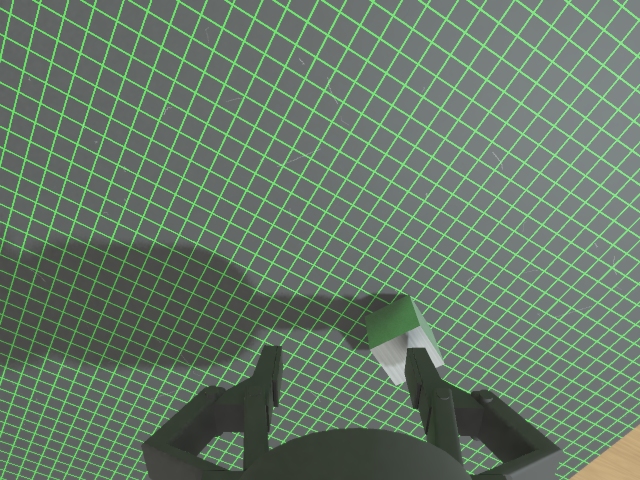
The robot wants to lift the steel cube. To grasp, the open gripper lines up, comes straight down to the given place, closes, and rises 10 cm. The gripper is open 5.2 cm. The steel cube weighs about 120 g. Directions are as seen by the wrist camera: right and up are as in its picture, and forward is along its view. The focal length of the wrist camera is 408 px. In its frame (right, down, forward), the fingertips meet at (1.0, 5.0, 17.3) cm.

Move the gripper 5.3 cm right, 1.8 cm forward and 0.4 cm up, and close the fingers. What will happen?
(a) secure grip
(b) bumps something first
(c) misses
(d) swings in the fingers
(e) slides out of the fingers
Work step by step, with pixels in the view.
Open fingertips: (398, 338) and (510, 339)
Their height above the table: 1.4 cm
Way in: a finger hits the steel cube at (400, 364).
Answer: b

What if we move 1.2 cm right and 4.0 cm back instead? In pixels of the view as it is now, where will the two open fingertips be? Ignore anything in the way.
(308, 393) and (468, 396)

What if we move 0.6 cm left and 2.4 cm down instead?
(268, 416) and (391, 417)

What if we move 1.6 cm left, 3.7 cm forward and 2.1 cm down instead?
(257, 378) and (359, 380)

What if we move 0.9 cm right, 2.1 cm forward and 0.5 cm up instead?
(306, 335) and (416, 336)
